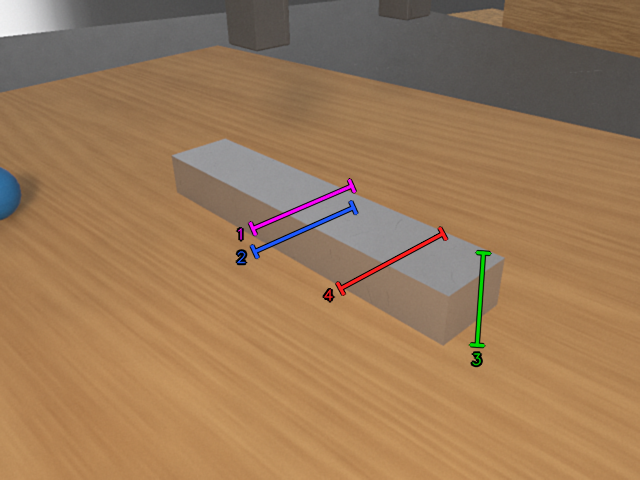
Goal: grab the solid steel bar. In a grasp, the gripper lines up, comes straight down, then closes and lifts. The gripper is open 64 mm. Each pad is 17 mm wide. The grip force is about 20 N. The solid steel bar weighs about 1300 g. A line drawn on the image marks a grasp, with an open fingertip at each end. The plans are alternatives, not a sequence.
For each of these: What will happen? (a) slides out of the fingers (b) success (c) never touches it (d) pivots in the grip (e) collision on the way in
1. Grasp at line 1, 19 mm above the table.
b
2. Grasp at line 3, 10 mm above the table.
a
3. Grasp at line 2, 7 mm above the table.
b
